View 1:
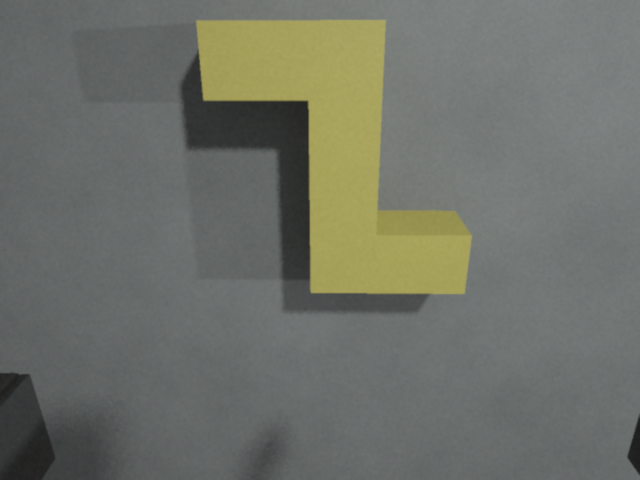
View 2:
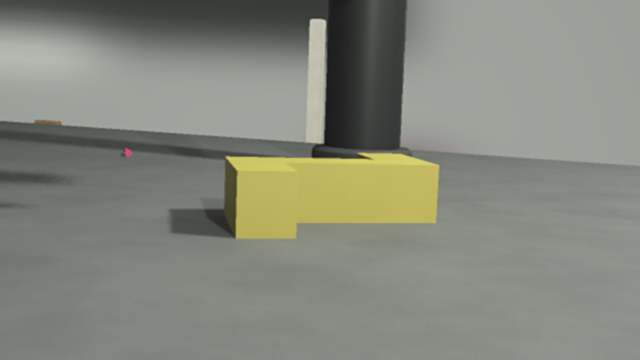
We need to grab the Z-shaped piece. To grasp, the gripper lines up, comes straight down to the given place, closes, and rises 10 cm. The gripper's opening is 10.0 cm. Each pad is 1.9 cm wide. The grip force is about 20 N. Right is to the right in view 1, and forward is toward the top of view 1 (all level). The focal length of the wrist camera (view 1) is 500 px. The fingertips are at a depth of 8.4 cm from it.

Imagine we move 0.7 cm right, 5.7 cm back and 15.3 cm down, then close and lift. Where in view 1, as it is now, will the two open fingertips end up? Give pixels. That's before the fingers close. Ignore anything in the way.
(246, 285) and (448, 283)

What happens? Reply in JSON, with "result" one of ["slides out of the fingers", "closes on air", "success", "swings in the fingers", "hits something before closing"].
{"result": "hits something before closing"}

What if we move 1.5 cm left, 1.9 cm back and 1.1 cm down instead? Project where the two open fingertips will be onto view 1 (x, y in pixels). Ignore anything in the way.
(20, 449) and (511, 448)

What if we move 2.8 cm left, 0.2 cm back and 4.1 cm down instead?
(22, 305) and (425, 301)

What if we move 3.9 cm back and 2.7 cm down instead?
(134, 460) and (536, 459)

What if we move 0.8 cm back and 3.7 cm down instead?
(131, 335) and (542, 332)
